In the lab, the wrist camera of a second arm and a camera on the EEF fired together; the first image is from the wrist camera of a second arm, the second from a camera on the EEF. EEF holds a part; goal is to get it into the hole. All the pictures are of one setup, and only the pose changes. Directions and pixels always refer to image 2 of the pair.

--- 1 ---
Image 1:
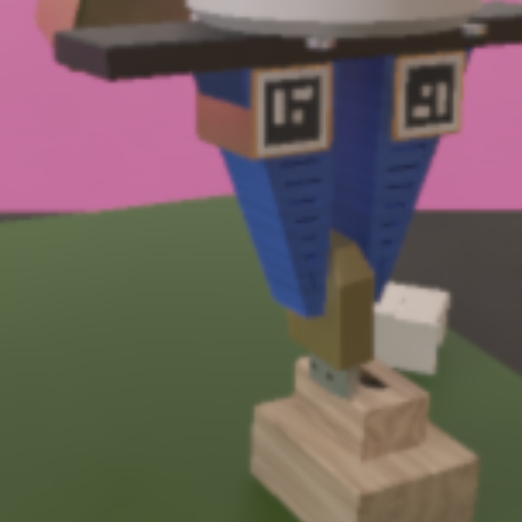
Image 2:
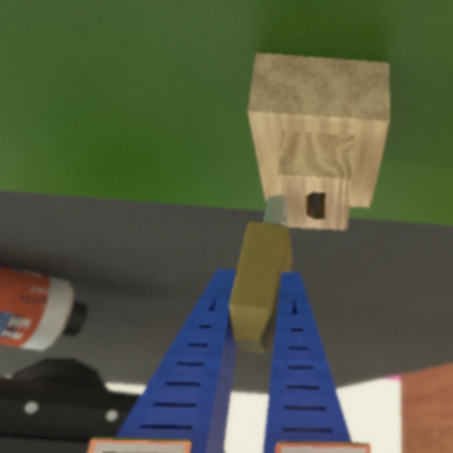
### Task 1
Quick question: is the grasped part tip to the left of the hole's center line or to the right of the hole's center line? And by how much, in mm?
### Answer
Left, 8.9 mm
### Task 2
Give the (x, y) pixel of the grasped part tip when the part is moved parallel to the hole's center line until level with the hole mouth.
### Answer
[279, 206]

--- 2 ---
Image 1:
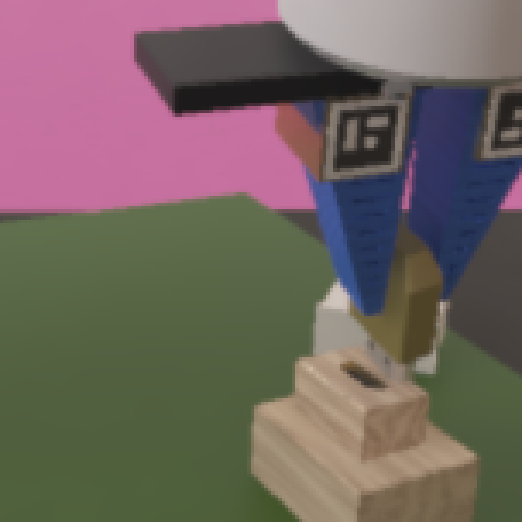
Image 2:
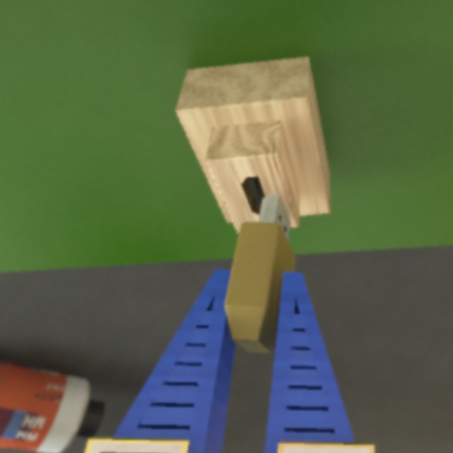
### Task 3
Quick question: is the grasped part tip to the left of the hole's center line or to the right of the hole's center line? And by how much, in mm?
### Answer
Right, 5.3 mm
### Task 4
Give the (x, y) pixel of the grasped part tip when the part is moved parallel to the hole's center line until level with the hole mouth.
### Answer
[276, 200]
